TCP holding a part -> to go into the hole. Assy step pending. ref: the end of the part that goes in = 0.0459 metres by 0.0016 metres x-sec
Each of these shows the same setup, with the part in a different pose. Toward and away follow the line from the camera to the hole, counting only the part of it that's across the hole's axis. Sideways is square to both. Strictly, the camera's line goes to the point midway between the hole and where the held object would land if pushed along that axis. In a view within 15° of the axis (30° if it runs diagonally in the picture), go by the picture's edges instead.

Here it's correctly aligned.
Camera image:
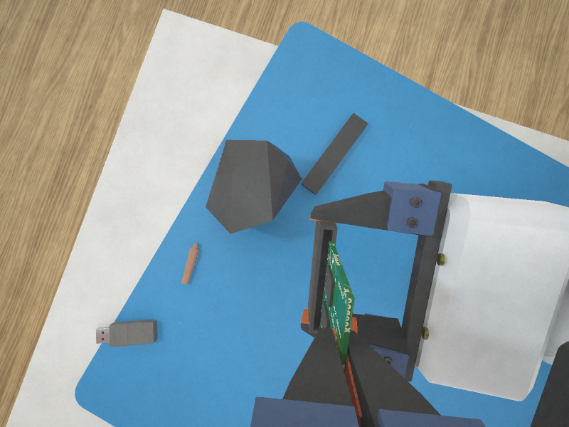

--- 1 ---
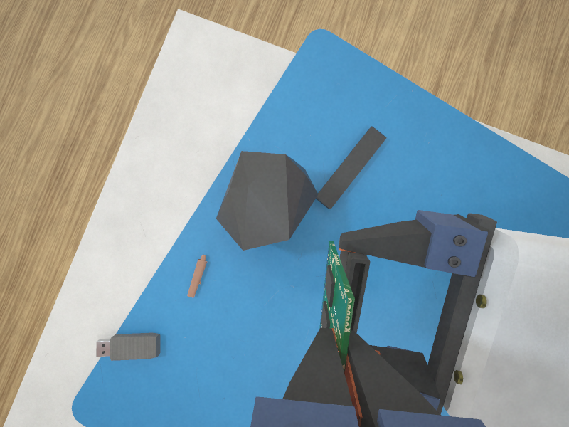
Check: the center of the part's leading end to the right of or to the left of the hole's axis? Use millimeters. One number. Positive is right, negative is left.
-8
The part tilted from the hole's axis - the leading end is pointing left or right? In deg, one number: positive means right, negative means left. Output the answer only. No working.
0
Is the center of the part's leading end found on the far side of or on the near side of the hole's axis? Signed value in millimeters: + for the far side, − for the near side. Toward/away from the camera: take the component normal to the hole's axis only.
-13
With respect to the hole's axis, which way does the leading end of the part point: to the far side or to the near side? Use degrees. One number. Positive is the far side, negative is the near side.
0
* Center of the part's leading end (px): (325, 295)
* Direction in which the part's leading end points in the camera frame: [0.05, -0.22, 0.97]
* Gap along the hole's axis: 1 mm

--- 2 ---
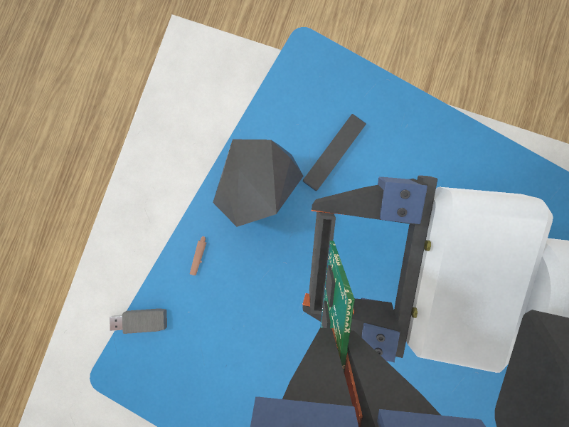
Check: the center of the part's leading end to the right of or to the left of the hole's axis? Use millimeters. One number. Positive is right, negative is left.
-1
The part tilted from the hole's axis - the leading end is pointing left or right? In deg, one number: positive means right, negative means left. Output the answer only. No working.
0
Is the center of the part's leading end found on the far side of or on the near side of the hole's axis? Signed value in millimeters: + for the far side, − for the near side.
1
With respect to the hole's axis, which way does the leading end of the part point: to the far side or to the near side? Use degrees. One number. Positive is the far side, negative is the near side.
0
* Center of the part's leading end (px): (325, 295)
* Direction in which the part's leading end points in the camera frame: [0.06, -0.23, 0.97]
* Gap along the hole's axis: 25 mm

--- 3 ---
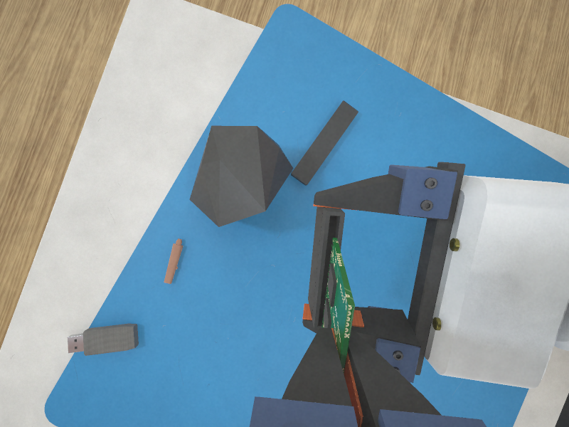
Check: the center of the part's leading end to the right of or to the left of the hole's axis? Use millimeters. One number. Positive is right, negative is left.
-3
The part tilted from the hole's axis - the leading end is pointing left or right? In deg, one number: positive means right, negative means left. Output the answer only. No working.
7
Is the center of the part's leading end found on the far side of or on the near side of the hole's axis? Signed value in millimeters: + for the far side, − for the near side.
5
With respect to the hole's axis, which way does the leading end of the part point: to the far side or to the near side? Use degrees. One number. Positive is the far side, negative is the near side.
-1
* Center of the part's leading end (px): (328, 291)
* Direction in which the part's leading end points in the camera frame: [0.08, -0.29, 0.95]
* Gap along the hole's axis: 3 mm

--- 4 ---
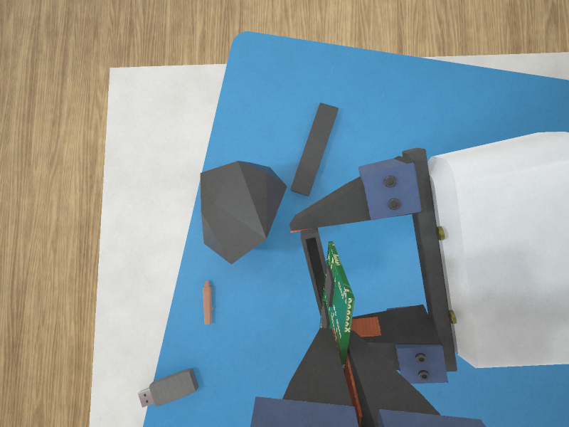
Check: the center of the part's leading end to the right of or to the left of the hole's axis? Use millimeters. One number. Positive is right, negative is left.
0
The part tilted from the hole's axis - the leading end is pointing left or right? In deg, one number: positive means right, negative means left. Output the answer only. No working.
0
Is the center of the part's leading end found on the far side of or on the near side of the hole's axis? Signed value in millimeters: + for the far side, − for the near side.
0
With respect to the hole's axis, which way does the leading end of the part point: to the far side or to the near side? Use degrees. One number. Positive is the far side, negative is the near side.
0
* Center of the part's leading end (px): (324, 295)
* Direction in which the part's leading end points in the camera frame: [0.05, -0.22, 0.97]
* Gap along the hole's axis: 0 mm

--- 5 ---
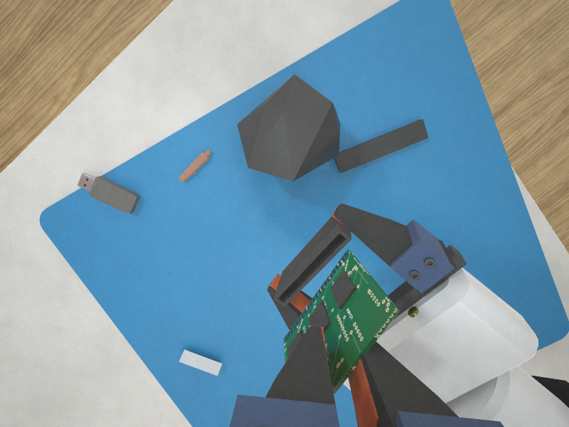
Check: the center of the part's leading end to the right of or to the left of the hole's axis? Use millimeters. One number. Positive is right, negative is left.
4
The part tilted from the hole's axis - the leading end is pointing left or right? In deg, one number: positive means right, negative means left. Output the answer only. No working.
-12
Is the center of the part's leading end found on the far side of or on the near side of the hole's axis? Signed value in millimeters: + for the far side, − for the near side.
-2
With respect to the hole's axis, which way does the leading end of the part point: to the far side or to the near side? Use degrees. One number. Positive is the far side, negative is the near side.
13
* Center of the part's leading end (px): (316, 296)
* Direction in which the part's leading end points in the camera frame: [-0.05, -0.21, 0.98]
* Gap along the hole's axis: 19 mm

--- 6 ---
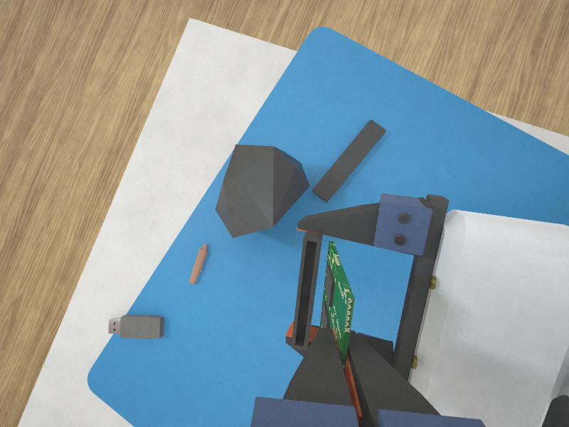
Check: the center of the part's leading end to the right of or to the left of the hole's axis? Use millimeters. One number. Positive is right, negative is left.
8
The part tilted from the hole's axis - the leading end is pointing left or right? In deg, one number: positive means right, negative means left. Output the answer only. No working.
-7
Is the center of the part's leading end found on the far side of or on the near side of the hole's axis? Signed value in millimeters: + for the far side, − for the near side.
-4
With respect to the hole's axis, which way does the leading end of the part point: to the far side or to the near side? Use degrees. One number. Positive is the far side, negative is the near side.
0
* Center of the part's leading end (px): (325, 295)
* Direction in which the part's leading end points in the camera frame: [0.05, -0.22, 0.97]
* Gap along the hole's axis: 3 mm

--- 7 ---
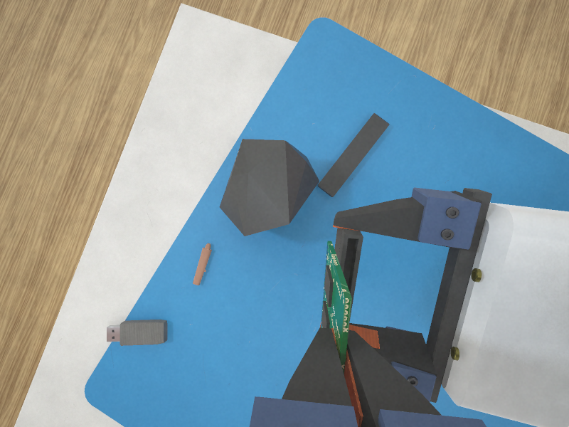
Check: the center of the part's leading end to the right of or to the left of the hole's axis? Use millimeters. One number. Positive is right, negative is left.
-8
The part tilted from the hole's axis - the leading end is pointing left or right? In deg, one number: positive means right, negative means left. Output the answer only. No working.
-2
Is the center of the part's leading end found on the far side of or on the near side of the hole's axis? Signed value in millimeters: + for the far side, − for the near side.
-3
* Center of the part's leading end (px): (325, 295)
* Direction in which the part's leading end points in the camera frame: [0.05, -0.22, 0.97]
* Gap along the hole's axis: 4 mm
